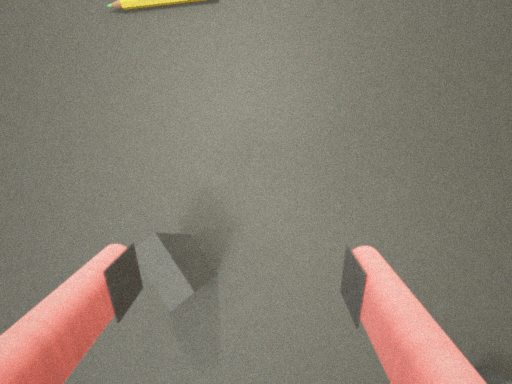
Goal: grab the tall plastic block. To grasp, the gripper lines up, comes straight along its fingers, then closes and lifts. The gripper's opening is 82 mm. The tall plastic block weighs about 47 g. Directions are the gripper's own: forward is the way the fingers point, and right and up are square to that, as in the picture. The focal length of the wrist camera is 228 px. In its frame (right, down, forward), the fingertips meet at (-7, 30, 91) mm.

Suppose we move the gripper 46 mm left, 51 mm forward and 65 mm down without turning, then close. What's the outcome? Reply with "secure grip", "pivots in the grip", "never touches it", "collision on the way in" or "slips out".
slips out

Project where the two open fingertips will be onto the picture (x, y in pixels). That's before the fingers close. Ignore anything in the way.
(128, 297) and (242, 299)
